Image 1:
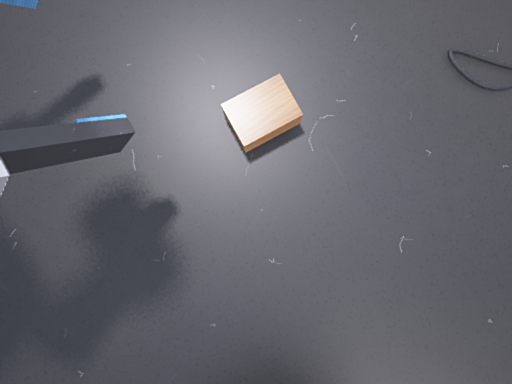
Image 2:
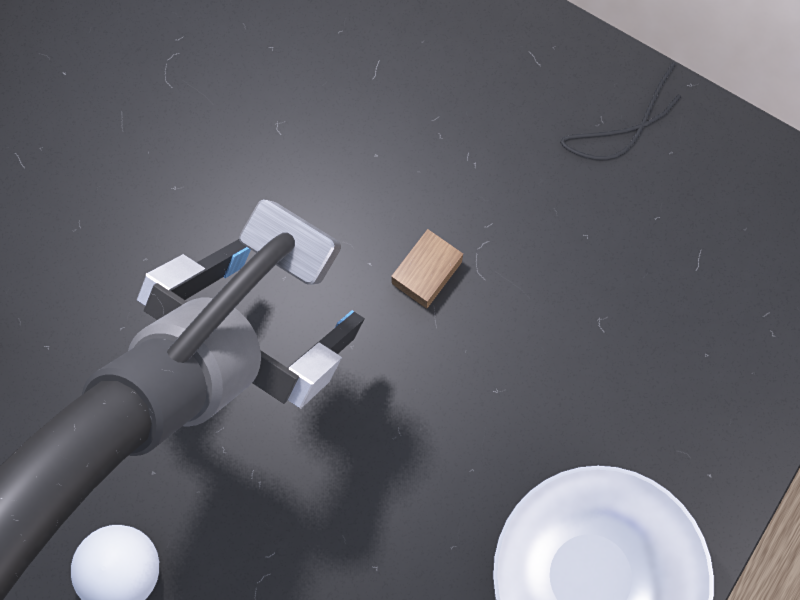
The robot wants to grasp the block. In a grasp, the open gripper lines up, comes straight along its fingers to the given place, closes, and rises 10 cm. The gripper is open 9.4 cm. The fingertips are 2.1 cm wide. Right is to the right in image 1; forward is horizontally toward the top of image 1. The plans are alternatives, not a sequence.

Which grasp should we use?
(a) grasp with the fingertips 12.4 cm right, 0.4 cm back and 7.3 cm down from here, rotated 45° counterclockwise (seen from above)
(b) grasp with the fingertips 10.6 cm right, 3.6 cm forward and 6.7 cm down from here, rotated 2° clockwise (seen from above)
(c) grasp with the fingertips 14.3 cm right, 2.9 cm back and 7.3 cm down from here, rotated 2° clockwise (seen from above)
(a)

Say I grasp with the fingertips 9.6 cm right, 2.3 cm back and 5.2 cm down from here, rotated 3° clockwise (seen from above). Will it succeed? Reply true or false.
false

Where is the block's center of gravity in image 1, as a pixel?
[261, 114]

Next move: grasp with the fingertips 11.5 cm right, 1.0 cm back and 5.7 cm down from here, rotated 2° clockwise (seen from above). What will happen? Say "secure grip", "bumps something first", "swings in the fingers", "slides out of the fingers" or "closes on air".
secure grip

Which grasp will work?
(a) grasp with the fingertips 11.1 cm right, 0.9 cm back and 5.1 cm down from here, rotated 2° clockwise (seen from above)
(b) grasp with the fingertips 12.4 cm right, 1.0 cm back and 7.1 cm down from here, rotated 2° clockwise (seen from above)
(b)

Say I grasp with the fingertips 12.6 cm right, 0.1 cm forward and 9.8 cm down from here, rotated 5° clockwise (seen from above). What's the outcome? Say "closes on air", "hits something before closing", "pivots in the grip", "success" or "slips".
hits something before closing

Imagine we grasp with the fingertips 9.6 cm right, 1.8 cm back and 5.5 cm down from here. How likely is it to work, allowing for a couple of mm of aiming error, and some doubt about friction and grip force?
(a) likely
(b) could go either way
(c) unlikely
b
